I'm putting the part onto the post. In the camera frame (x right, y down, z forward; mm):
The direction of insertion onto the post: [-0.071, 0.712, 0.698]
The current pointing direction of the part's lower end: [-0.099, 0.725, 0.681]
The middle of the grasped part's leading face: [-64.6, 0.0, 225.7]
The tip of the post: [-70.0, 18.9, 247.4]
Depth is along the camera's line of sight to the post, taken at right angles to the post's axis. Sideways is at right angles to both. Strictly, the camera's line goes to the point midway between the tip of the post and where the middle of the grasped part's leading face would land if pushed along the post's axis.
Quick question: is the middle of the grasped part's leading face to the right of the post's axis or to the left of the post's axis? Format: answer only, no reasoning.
right
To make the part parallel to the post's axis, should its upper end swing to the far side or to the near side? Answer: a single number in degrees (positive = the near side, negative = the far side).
1
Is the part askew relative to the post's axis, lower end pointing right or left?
left
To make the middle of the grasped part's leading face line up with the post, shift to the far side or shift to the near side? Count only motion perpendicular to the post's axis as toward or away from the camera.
far side
